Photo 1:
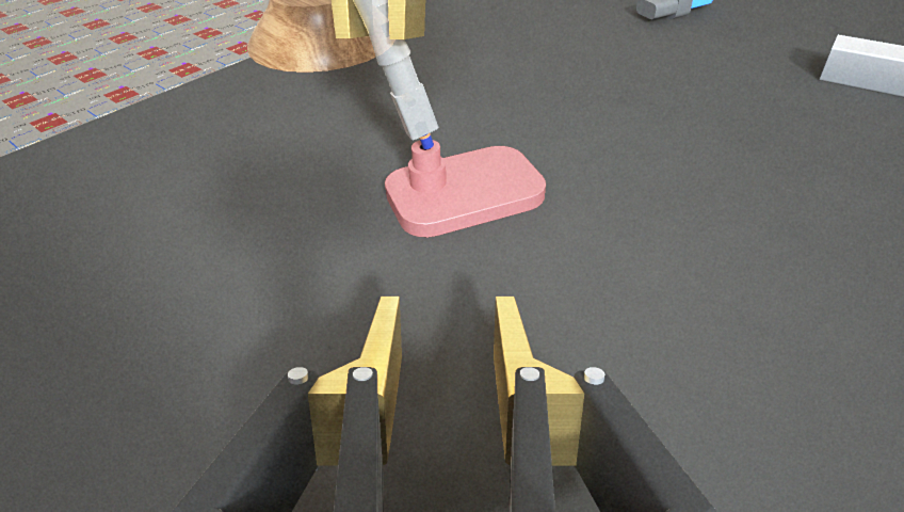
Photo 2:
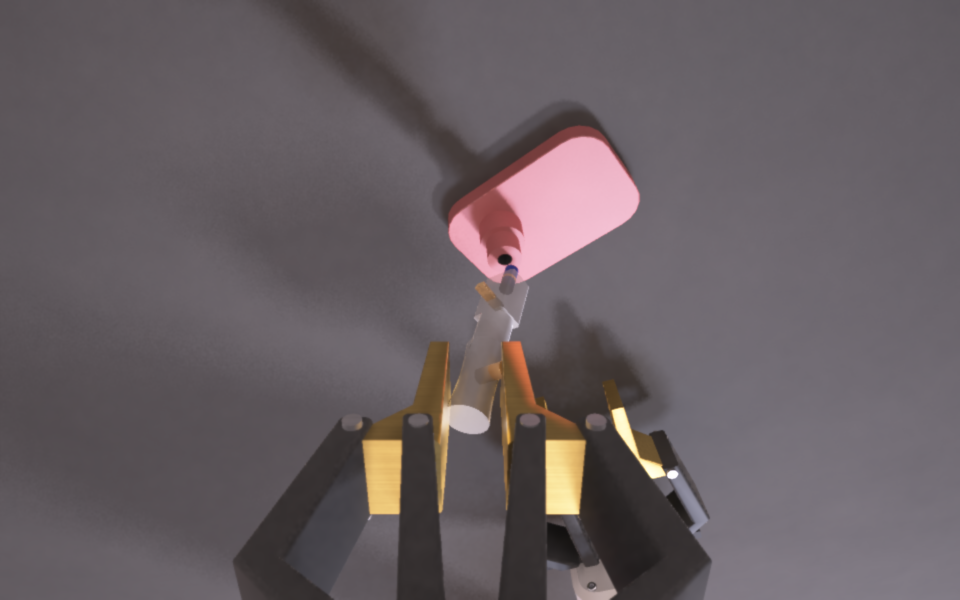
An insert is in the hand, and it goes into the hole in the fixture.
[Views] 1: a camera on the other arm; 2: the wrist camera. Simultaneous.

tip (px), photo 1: [428, 146]
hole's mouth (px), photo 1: [425, 146]
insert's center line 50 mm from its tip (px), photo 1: [383, 29]
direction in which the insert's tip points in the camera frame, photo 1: [0.31, 0.76, 0.58]
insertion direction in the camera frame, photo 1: [0.03, 0.74, 0.67]
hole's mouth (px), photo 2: [504, 259]
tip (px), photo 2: [511, 269]
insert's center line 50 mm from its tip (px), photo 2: [478, 378]
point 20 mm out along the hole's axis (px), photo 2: [510, 299]
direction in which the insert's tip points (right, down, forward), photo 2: [0.23, -0.68, 0.70]
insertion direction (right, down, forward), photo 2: [-0.06, -0.69, 0.72]
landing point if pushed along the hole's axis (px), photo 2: [511, 265]
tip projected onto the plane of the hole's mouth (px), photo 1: [429, 151]
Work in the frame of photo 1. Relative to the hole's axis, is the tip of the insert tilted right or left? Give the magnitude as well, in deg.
right, 16°
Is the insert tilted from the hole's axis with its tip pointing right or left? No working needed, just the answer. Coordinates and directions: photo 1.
right
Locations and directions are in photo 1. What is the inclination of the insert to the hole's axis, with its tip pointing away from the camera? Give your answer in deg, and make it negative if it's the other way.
-6
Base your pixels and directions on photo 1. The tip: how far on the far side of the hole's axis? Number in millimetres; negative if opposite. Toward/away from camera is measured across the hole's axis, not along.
-3.5
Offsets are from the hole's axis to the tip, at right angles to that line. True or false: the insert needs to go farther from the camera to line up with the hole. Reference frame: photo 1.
True
